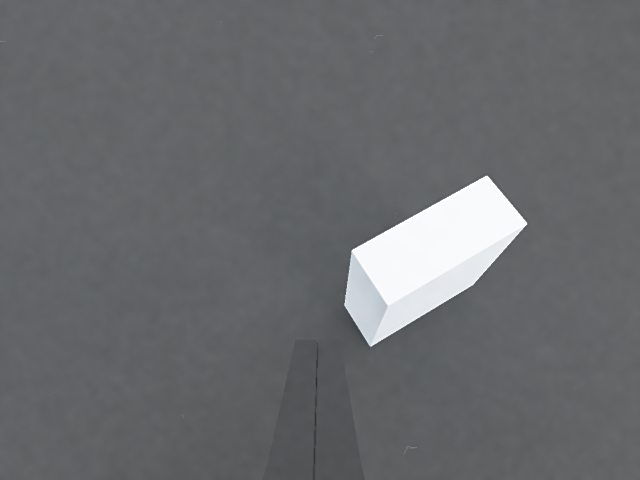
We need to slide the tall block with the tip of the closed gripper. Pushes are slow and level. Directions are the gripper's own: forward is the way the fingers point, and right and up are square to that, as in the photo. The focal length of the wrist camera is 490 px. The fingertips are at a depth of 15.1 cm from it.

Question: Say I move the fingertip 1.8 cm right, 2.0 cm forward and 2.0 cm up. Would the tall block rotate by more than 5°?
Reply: Yes

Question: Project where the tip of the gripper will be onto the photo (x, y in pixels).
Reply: (372, 268)

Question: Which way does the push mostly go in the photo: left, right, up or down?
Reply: up

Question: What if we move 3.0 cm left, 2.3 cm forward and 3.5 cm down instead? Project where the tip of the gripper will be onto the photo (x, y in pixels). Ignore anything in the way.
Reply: (239, 396)

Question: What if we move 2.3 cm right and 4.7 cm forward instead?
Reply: (377, 284)

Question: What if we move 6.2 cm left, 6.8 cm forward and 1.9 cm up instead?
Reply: (173, 221)

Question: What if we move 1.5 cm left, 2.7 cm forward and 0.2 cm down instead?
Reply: (277, 314)
